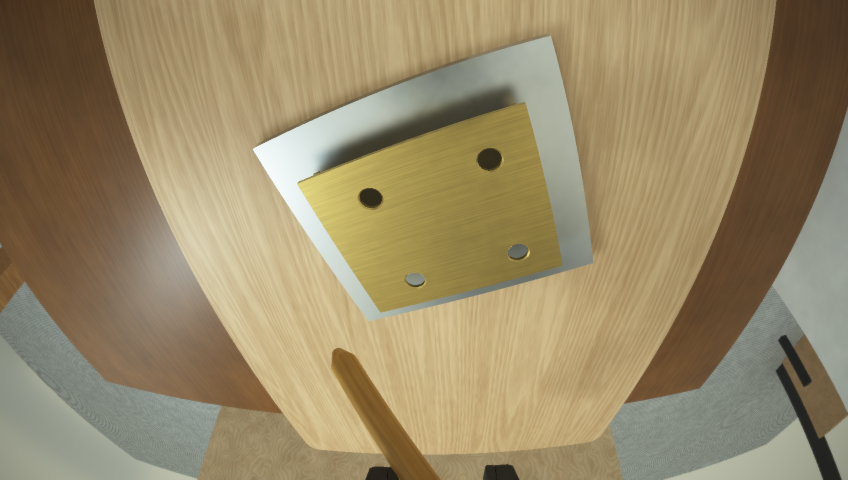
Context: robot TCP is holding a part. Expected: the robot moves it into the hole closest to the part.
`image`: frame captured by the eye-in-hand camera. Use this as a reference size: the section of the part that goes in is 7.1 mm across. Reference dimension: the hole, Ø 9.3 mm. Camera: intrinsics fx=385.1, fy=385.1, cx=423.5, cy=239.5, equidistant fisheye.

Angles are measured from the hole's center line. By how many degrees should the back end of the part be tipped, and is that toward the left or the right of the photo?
33°, toward the left.
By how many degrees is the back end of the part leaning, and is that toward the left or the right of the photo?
33°, toward the right.
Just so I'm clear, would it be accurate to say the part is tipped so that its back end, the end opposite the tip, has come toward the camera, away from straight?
Yes
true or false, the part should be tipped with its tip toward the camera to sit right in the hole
true
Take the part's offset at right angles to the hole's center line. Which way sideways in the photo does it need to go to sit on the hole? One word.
left
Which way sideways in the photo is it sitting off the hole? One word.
right
